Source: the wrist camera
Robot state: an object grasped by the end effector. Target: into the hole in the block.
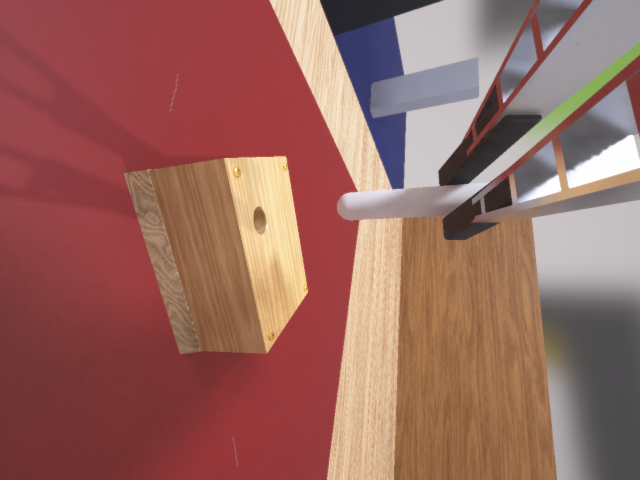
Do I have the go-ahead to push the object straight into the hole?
Not yet. Tilt the object's tail end 2.0° toward the top of the picture, pivoting on its leading end. Shift the object 2.7 mm toward the bottom of the picture and 1.6 mm to the far side. Then push it straight in.
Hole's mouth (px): x=260, y=220
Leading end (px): x=337, y=207
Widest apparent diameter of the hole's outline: 28 px
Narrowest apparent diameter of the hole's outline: 13 px
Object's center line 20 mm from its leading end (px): x=387, y=204
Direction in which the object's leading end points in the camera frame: [-0.96, 0.02, 0.26]
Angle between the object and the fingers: 74.9°
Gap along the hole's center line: 36.1 mm
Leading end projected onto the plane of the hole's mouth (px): x=258, y=215
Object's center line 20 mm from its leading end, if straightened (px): x=386, y=202
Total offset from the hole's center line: 3.2 mm
